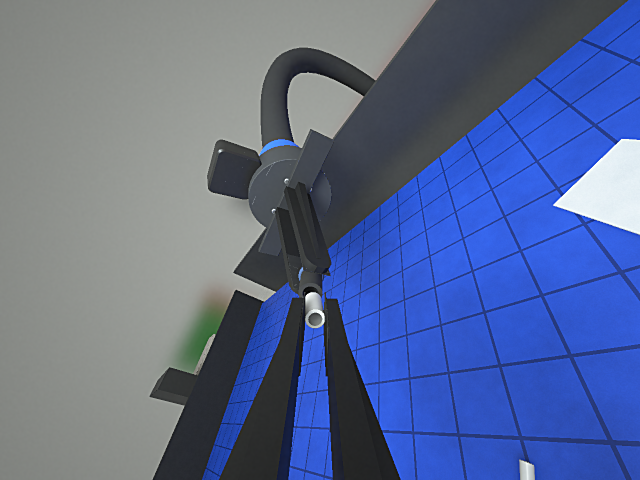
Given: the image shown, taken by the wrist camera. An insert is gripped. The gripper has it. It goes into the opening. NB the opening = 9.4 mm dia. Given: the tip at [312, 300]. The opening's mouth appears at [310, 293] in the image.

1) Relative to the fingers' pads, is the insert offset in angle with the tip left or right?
Left
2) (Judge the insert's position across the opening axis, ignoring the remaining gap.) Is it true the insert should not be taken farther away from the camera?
No
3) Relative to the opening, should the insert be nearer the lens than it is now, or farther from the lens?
Farther
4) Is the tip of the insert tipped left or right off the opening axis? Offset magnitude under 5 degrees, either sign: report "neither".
neither
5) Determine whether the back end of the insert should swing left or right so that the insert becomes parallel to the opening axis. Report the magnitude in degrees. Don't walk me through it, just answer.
4 degrees left
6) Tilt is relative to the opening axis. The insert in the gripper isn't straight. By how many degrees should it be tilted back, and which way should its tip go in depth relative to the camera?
10°, tip toward the camera
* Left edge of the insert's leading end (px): [304, 300]
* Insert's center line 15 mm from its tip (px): [314, 313]
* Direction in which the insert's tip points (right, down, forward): [-0.08, -0.16, 0.98]
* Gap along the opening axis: 11.3 mm
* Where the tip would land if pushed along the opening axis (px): [313, 289]
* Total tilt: 10 degrees
